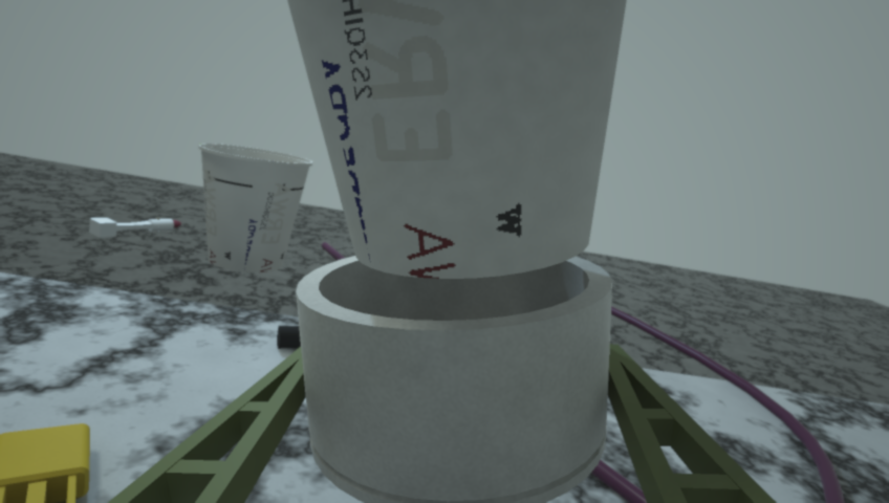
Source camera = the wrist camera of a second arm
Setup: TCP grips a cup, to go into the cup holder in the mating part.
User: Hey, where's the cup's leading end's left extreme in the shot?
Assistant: [356, 246]

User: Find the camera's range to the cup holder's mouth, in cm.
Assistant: 11.8 cm

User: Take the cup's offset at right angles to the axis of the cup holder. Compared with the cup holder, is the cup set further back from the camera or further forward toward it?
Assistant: Further forward

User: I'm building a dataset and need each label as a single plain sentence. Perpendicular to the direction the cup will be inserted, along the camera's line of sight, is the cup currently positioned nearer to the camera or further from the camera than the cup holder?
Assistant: It is positioned nearer to the camera.

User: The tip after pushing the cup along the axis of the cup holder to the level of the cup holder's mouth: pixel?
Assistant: [471, 277]

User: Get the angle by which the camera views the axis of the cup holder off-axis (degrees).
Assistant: 74.8

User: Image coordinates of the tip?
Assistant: [470, 240]

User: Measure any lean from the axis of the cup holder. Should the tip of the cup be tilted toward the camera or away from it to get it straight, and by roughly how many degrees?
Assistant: Toward the camera, 3.7°

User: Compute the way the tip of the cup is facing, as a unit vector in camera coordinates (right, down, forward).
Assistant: [0.07, 0.96, 0.28]

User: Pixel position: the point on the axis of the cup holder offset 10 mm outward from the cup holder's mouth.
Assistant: [451, 230]

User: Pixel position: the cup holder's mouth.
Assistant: [453, 275]

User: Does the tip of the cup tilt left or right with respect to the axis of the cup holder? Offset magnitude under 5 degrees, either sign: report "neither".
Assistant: neither

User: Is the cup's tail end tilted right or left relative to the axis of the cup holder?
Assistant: left

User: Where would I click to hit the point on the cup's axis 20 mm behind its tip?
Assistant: [465, 143]

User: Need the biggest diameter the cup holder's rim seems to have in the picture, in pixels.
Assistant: 270

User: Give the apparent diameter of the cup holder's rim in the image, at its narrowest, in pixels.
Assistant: 73

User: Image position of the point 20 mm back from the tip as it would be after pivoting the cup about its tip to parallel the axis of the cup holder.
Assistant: [468, 143]
